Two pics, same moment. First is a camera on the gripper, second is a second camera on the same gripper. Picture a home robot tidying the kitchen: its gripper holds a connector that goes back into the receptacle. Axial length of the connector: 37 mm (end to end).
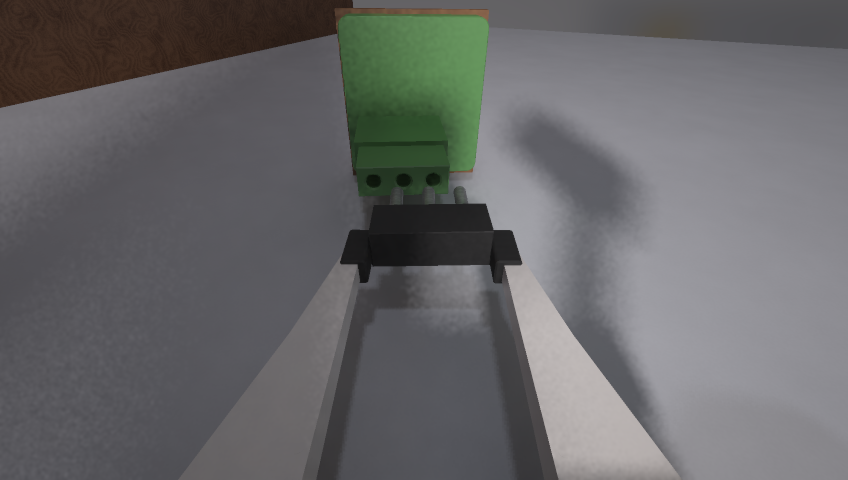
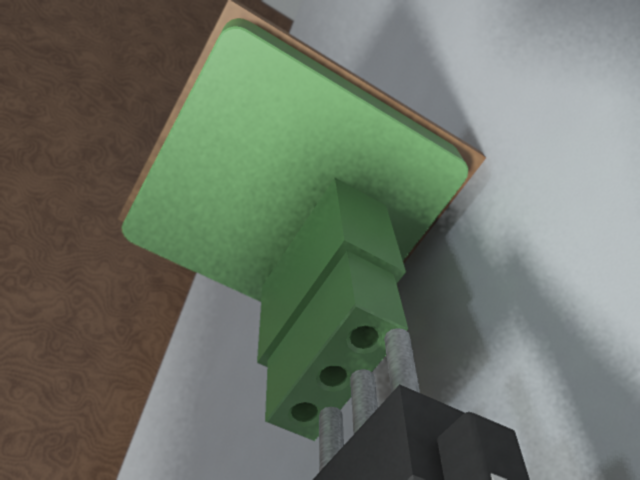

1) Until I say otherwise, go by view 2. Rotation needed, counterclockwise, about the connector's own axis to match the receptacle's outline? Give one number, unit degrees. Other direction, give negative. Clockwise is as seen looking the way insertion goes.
-1.3
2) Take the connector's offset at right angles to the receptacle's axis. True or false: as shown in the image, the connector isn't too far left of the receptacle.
True
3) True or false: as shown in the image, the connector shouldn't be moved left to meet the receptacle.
False
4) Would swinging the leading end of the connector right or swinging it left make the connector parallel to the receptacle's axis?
Left
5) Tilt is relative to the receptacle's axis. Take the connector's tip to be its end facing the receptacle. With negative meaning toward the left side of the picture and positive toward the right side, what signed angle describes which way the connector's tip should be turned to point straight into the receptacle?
-2.7°
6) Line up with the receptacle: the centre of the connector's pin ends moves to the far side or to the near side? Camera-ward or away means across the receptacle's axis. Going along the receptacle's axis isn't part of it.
Far side
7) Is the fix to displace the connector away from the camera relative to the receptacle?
Yes
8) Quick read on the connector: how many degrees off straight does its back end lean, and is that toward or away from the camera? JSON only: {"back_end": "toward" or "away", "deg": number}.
{"back_end": "away", "deg": 3.1}
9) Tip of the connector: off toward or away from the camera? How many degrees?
Toward, 3.1°
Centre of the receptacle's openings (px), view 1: (403, 181)
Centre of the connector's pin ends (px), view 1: (428, 191)
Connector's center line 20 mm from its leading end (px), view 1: (429, 220)
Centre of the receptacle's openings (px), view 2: (333, 378)
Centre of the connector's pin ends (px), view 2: (362, 378)
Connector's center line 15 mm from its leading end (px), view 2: (367, 440)
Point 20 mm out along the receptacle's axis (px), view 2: (340, 452)
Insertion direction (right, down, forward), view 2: [-0.05, -0.50, 0.86]
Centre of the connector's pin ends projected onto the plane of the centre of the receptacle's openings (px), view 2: (358, 349)
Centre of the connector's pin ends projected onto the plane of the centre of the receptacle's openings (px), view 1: (426, 181)
